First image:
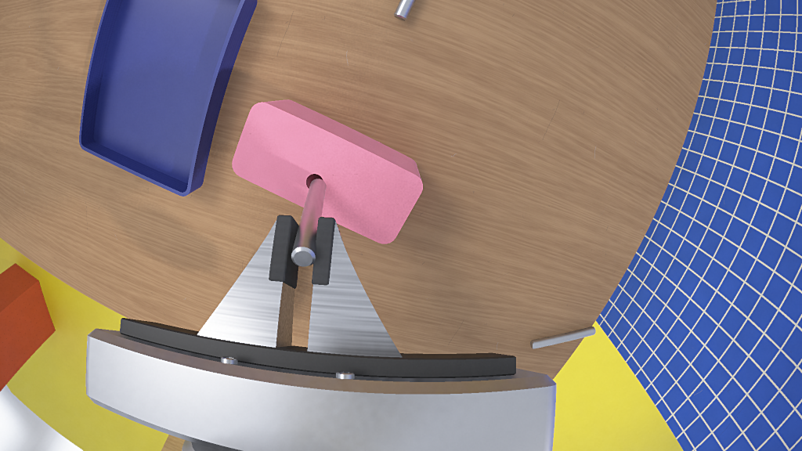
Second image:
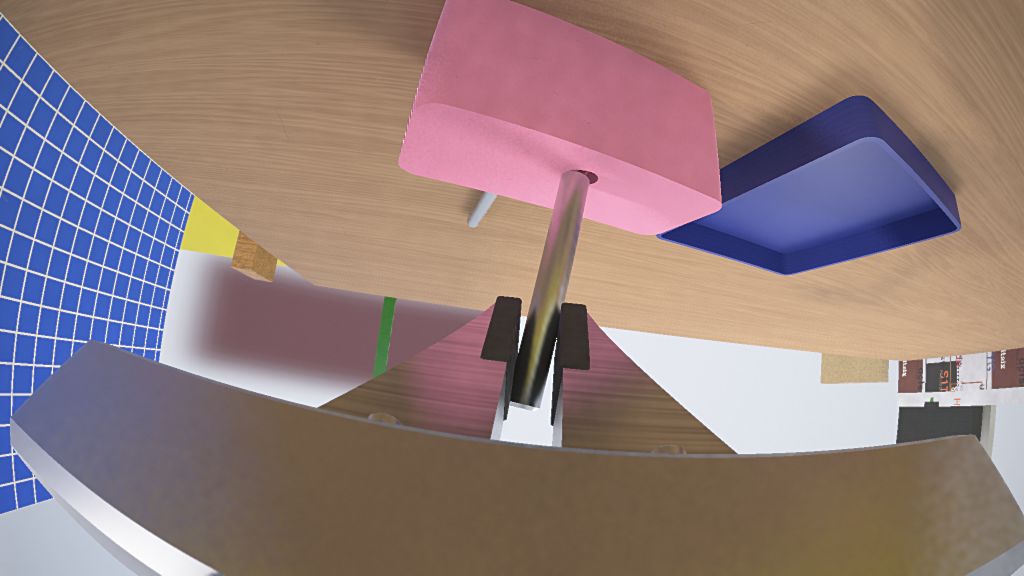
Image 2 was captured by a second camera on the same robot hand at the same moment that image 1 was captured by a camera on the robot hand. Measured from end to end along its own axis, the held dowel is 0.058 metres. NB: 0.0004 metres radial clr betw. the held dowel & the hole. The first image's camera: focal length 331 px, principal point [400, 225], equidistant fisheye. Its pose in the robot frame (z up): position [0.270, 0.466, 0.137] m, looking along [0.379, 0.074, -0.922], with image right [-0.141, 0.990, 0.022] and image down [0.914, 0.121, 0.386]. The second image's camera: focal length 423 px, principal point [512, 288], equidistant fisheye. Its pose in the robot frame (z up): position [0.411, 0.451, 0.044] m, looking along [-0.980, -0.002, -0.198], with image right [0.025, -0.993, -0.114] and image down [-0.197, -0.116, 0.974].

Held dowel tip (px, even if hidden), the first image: [318, 185]
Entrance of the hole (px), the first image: [314, 182]
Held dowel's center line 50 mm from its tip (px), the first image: [305, 244]
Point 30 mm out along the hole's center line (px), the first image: [297, 204]
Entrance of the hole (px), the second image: [582, 177]
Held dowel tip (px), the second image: [575, 177]
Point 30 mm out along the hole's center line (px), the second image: [574, 291]
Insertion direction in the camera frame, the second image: [0.11, -0.97, 0.20]
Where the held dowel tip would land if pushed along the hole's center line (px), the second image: [575, 174]
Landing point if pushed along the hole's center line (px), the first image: [318, 185]

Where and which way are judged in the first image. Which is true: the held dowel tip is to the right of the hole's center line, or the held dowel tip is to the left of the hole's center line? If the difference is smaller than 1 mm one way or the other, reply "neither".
Right

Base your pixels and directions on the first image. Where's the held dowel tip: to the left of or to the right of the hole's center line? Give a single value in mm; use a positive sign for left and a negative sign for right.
-1.7

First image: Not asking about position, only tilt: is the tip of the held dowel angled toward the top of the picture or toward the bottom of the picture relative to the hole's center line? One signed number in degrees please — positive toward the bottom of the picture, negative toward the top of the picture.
-6

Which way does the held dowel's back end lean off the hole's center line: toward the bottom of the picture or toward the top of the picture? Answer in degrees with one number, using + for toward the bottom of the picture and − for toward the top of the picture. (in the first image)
6

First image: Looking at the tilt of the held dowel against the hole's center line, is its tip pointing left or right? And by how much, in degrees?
Left, 7°

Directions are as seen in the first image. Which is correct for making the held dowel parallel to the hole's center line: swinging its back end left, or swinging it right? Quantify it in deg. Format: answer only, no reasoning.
Left, 7°

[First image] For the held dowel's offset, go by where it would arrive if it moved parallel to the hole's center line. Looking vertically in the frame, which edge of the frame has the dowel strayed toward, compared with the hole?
The bottom edge

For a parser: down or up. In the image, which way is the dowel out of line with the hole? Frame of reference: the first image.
down
